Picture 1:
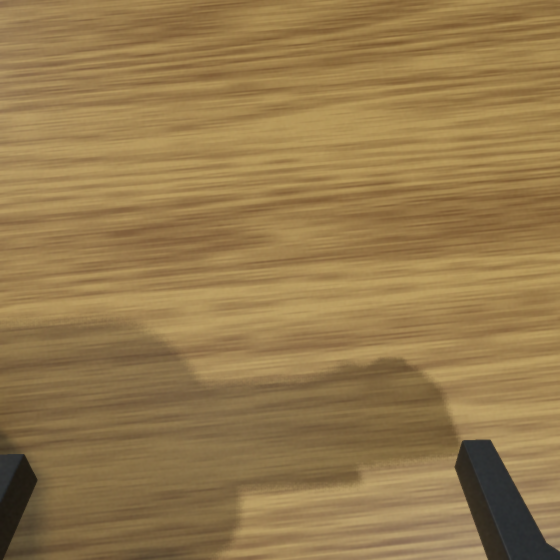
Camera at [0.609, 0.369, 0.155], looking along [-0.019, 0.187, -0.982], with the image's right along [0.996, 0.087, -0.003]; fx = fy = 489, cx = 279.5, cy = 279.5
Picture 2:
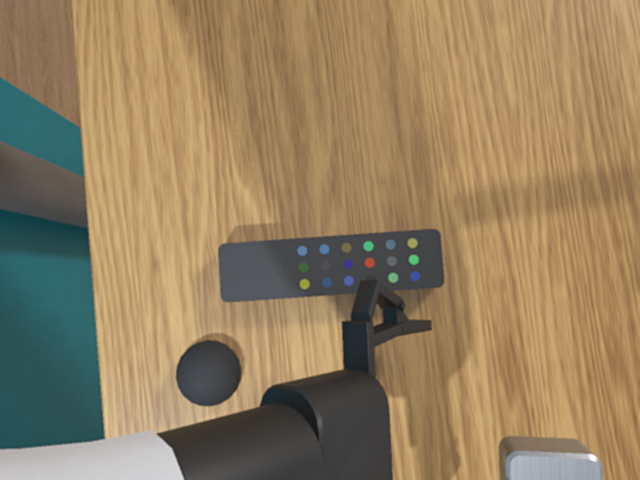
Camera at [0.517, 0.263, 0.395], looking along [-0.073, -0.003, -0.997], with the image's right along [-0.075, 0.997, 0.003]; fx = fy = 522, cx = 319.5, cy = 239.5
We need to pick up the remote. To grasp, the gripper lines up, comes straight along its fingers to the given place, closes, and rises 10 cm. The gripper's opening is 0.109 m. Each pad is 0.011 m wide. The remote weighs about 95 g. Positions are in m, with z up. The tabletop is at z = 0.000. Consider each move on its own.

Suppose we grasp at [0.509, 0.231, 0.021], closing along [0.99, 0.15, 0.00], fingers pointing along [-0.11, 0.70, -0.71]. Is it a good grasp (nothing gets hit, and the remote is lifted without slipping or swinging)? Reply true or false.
false

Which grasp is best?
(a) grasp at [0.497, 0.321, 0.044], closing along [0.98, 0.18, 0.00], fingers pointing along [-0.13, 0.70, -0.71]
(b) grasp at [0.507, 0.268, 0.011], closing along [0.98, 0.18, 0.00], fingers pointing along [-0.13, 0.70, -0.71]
(b)
